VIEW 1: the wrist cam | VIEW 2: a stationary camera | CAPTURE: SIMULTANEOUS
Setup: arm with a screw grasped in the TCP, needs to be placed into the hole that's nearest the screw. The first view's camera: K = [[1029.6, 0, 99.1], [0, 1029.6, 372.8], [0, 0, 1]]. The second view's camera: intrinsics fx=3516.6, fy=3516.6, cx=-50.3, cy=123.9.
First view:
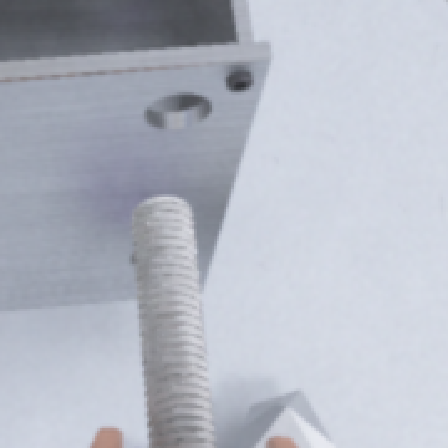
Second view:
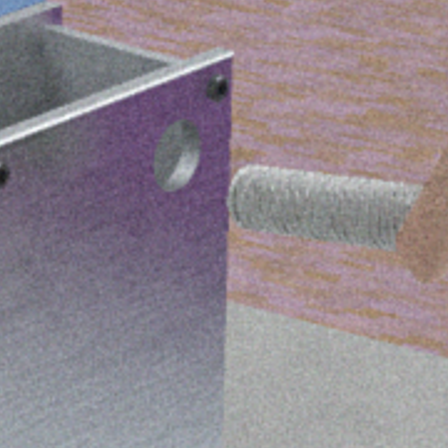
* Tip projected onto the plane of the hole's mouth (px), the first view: (149, 117)
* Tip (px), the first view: (161, 213)
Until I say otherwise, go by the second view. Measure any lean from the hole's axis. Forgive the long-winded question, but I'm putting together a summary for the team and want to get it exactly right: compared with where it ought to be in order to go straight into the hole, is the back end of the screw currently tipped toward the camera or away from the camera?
Toward
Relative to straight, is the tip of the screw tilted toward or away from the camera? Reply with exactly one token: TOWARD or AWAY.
AWAY
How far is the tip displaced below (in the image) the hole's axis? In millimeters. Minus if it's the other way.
3.4
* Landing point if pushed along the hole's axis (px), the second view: (157, 169)
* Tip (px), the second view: (248, 197)
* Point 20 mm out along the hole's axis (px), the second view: (264, 181)
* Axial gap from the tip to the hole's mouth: 20.9 mm
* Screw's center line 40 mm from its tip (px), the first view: (178, 402)
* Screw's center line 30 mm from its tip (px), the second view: (379, 215)
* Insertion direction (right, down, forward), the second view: [-0.74, -0.23, 0.64]
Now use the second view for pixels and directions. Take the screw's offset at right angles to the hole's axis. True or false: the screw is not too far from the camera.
True
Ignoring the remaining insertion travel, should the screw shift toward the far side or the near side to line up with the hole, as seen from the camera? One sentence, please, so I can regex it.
It should shift toward the far side.
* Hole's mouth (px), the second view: (177, 155)
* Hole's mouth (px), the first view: (177, 112)
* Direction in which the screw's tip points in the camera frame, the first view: [-0.05, -0.90, 0.43]
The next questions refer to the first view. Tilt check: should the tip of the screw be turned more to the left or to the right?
left
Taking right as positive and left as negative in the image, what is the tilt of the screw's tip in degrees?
2°
